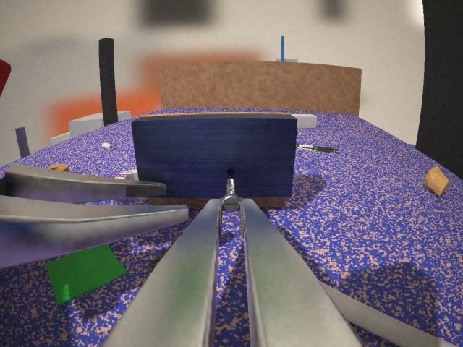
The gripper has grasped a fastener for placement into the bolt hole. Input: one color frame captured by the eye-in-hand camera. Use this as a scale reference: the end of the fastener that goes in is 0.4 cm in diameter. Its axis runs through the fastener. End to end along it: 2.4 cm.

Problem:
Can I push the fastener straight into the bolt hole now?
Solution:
Yes. It's lined up and straight, so guide it straight in.
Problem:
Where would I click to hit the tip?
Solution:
(230, 181)
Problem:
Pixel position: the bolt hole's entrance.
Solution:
(230, 172)
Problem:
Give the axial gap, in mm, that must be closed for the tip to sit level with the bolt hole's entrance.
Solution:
13.7 mm
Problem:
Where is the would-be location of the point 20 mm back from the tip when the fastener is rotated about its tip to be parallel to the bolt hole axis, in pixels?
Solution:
(231, 200)
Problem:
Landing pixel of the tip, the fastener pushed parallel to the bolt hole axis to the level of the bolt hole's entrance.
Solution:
(230, 172)
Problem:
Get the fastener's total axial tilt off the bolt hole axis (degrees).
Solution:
0.1°
